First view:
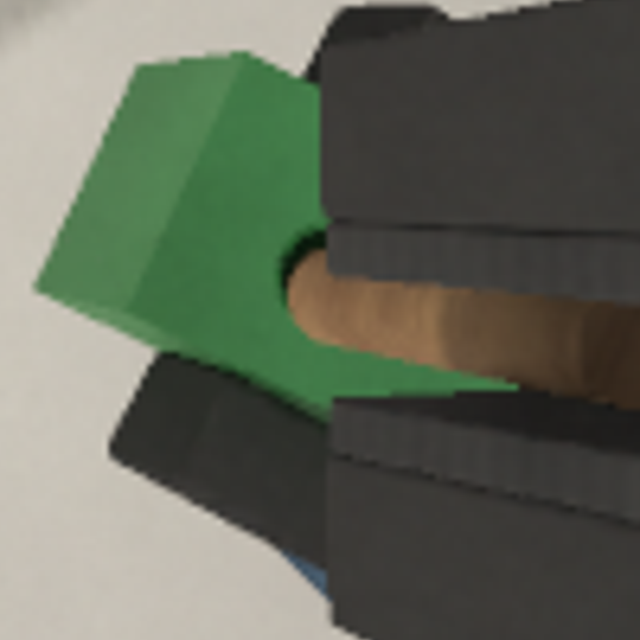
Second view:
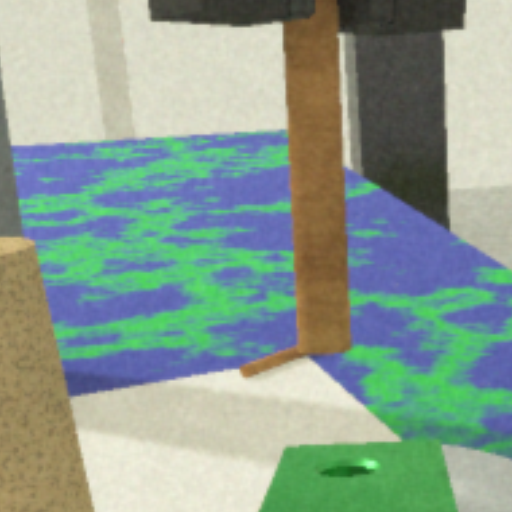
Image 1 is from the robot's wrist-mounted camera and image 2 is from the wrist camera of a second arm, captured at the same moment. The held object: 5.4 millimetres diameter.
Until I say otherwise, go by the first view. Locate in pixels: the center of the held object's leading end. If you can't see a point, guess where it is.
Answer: (334, 295)

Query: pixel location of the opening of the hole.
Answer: (330, 277)

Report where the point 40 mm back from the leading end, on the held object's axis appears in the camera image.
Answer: (597, 338)

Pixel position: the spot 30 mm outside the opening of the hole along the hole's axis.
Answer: (498, 300)

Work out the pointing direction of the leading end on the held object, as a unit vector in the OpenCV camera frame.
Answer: [-0.24, 0.01, 0.97]

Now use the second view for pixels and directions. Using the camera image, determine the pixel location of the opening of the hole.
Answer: (347, 467)

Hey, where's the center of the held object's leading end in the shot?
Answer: (325, 350)

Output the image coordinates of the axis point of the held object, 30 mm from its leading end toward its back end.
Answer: (311, 46)

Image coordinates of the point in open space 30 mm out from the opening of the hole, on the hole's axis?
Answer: (334, 166)

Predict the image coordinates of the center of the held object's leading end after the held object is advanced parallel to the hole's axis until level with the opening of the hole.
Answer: (330, 461)

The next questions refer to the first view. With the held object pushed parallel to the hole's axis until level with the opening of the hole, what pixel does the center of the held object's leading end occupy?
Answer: (279, 286)

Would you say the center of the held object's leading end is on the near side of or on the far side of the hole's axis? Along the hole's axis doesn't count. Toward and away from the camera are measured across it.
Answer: Near side

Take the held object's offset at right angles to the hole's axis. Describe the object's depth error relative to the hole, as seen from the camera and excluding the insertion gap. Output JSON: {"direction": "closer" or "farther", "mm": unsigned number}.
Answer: {"direction": "closer", "mm": 3.1}

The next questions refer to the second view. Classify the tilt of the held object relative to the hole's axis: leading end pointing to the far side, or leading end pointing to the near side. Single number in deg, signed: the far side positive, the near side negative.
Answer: 0
